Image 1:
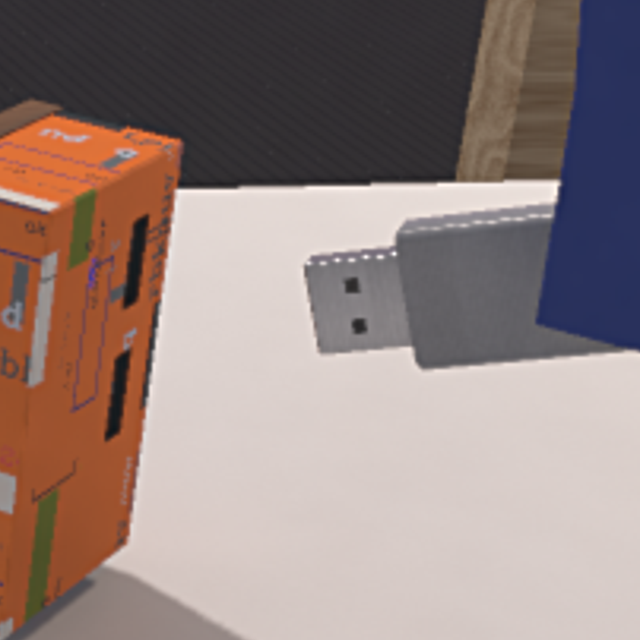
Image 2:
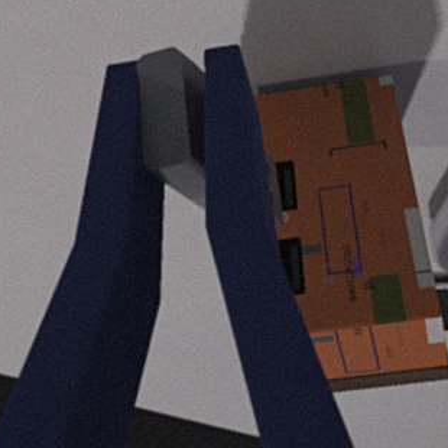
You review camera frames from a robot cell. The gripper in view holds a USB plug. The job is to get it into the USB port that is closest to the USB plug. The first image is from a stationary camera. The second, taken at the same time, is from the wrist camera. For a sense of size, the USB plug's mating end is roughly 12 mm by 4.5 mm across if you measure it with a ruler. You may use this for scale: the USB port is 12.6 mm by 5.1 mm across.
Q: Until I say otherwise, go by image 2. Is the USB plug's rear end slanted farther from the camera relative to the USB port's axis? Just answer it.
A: no

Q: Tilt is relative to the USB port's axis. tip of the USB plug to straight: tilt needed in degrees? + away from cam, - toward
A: -17°

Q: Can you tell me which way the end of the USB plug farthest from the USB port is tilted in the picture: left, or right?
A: Left

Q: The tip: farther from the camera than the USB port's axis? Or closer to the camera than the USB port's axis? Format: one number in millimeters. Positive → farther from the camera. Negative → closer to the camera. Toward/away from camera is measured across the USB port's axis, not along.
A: -0.9

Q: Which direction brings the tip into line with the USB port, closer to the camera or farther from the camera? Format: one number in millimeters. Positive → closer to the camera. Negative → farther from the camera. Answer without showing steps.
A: -0.9
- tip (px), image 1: [314, 305]
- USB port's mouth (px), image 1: [135, 262]
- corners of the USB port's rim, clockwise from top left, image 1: [132, 221], [150, 211], [138, 301], [120, 312]
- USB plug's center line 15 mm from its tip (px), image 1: [434, 293]
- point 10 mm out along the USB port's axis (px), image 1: [205, 281]
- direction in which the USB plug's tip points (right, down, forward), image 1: [-0.90, 0.11, 0.43]
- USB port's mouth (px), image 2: [290, 266]
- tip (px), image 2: [267, 194]
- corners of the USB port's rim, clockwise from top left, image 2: [275, 239], [300, 236], [306, 294], [279, 297]
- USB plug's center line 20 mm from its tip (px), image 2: [228, 161]
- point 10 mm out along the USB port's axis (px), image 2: [281, 236]
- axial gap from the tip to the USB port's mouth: 24.8 mm
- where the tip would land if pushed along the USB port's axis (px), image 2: [290, 270]
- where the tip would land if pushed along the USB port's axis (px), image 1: [136, 255]
